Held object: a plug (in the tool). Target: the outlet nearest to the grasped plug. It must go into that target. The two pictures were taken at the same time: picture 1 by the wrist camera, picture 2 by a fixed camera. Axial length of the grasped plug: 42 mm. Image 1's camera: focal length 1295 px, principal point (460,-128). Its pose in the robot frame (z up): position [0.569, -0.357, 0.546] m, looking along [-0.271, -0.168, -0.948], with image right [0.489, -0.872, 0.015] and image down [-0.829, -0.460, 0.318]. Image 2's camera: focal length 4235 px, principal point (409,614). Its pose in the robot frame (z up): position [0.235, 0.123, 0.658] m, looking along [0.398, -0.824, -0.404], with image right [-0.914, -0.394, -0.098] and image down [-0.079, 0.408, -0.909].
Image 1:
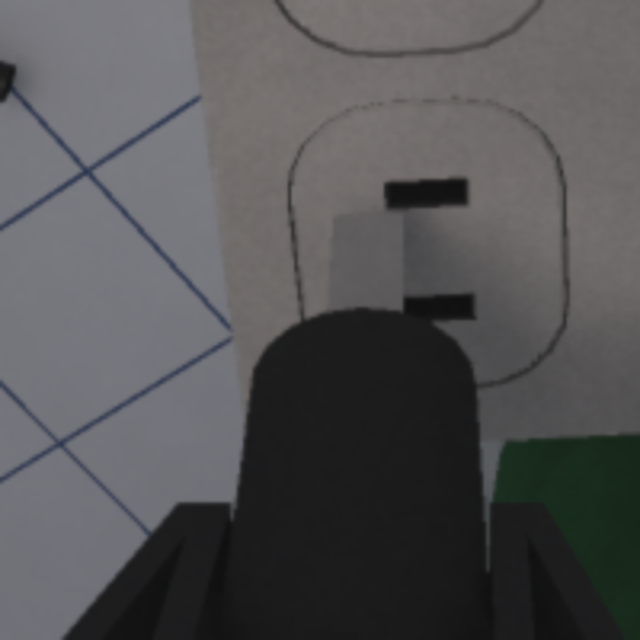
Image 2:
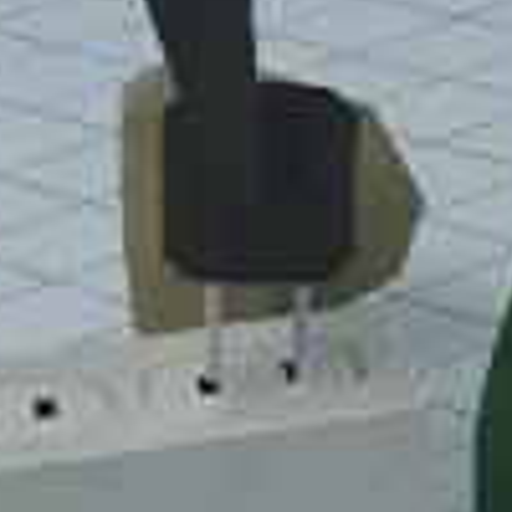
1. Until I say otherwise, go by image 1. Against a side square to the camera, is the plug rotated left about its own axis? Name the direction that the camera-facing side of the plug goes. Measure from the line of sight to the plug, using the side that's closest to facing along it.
yes
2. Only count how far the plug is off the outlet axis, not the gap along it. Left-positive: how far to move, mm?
-5.5 mm
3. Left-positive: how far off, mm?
5.5 mm
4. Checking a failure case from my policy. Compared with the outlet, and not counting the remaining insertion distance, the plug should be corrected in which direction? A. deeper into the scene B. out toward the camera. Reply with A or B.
B
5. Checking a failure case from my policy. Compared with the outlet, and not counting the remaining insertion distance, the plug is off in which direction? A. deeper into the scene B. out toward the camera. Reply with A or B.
A
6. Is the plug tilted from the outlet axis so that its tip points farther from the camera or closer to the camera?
closer
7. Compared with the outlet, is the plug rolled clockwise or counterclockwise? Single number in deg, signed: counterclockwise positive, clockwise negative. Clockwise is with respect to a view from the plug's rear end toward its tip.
-3
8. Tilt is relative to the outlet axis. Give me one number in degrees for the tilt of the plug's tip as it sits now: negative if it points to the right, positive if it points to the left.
+2°
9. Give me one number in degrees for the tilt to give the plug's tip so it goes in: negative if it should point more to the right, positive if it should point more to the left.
-2°
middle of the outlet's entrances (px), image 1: (430,252)
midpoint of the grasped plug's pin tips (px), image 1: (370,271)
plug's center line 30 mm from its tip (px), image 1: (361,568)
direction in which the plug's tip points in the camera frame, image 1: [-0.04, -0.44, 0.90]
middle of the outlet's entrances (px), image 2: (251,378)
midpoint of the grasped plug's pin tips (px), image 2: (256,376)
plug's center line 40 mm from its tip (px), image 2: (260,107)
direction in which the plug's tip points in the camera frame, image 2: [-0.03, 0.93, 0.37]
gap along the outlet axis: 2.2 mm
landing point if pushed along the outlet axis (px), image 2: (257,390)
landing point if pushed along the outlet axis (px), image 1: (371,257)
